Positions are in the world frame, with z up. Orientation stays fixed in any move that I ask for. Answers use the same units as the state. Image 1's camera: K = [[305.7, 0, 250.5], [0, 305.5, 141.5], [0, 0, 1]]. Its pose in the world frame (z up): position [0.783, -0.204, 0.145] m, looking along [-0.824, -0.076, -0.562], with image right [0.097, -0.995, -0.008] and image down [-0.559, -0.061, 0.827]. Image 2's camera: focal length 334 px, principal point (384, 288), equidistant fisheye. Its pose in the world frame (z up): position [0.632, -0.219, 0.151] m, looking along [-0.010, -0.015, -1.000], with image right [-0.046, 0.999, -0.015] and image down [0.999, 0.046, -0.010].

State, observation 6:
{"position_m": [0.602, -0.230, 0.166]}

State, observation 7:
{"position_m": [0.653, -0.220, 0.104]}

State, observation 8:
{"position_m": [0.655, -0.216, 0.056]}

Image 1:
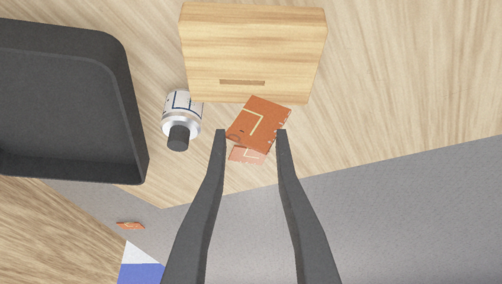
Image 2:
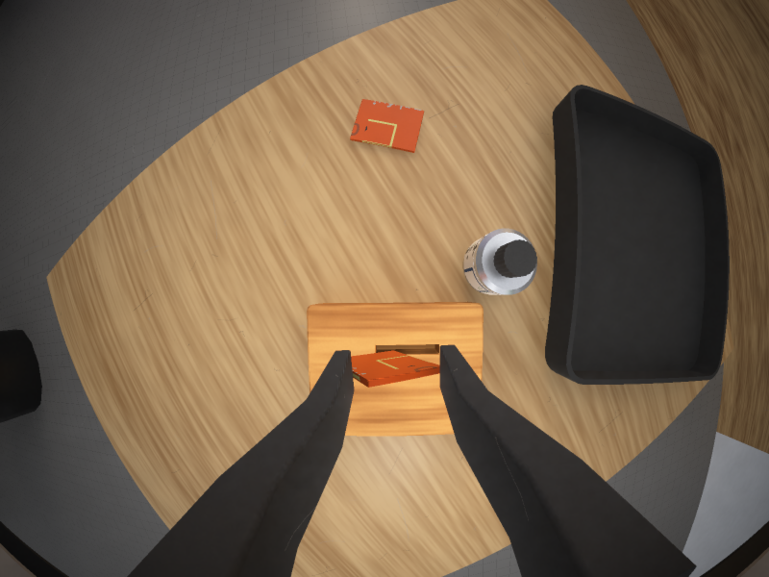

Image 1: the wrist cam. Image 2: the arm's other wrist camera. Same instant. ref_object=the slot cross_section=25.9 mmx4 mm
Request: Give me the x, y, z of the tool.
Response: [0.655, -0.216, 0.056]
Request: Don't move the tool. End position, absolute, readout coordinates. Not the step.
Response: [0.655, -0.216, 0.056]
